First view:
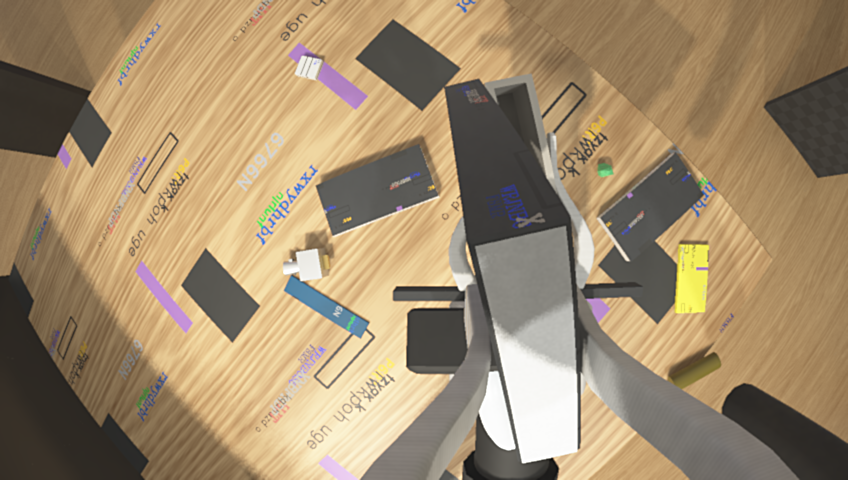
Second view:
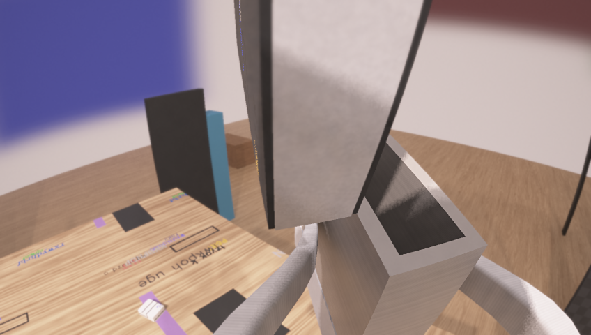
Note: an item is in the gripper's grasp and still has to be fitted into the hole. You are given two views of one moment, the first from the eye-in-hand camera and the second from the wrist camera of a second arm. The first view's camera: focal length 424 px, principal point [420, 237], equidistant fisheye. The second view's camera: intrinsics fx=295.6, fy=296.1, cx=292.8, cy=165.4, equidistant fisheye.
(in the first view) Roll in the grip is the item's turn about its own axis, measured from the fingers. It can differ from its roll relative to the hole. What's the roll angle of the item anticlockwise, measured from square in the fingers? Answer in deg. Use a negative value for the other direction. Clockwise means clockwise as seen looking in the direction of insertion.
15
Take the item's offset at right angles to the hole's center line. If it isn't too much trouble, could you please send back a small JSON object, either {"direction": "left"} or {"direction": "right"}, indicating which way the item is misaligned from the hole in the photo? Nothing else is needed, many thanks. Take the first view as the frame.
{"direction": "left"}
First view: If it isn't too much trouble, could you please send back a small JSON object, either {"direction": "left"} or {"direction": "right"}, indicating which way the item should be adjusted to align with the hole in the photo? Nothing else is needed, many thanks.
{"direction": "right"}
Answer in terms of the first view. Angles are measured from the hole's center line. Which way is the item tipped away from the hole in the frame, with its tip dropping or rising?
rising
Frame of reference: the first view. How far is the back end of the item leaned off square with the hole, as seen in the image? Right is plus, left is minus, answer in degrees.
2°
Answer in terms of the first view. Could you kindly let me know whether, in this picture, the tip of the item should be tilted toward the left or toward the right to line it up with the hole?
The tip should be tilted toward the right.
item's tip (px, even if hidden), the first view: [478, 150]
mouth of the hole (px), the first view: [524, 149]
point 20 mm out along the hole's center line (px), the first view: [532, 150]
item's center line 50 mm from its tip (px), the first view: [492, 198]
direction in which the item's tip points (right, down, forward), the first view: [0.03, -0.50, 0.87]
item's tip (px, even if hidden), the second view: [279, 103]
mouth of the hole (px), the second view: [370, 156]
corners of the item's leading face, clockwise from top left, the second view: [239, 46], [283, 42], [352, 214], [272, 229]
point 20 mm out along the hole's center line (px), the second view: [381, 80]
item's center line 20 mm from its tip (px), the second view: [280, 21]
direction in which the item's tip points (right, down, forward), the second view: [-0.04, 0.63, 0.77]
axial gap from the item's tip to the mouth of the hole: 13.5 mm
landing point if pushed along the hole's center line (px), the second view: [279, 155]
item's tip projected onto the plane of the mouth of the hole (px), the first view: [476, 149]
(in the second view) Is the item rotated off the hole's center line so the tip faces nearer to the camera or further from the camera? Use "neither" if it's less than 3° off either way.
further
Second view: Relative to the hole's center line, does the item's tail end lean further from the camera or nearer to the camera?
nearer
